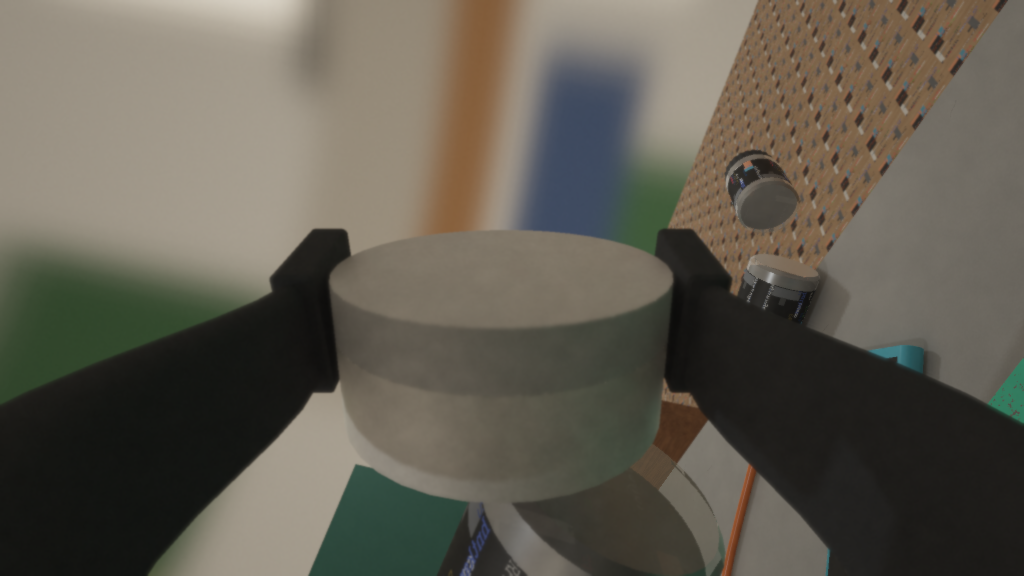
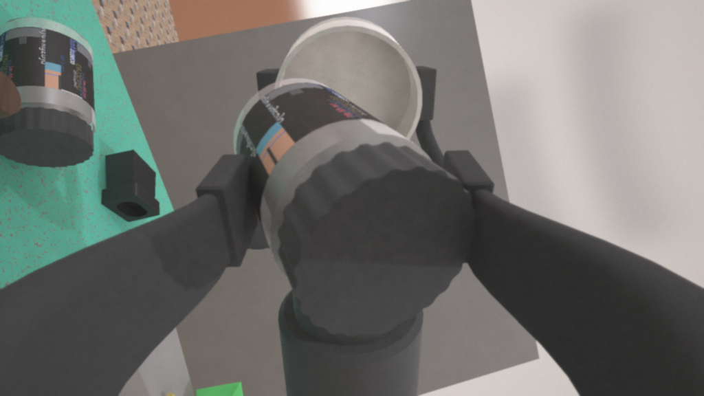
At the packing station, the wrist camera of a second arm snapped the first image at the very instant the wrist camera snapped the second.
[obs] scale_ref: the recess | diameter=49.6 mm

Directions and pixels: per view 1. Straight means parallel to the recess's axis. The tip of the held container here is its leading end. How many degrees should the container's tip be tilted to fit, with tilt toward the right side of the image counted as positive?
-21°
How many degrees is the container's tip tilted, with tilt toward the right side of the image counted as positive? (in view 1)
21°
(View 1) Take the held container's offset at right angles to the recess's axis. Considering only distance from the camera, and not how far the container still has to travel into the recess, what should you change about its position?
Move it farther from the camera
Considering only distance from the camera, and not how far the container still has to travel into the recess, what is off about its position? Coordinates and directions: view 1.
It is too close to the camera
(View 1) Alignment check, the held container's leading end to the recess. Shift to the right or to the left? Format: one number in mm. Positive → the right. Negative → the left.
-19
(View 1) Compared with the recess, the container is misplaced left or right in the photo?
Right
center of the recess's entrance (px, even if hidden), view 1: (502, 397)
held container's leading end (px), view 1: (613, 477)
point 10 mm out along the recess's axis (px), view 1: (503, 446)
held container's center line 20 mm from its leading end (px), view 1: (567, 563)
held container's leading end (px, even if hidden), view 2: (295, 139)
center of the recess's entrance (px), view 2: (348, 106)
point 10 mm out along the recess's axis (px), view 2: (349, 116)
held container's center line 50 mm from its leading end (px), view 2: (354, 212)
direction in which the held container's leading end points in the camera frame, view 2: [-0.39, -0.46, 0.79]
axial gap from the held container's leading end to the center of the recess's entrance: 11 mm
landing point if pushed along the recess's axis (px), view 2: (297, 127)
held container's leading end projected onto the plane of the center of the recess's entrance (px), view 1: (617, 420)
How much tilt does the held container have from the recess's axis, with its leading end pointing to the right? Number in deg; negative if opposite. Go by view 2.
-20
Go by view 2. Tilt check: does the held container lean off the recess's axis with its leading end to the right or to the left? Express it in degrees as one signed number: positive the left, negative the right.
20
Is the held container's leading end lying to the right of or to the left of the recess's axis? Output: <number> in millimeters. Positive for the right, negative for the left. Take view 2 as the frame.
-18
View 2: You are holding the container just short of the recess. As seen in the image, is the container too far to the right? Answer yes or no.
No
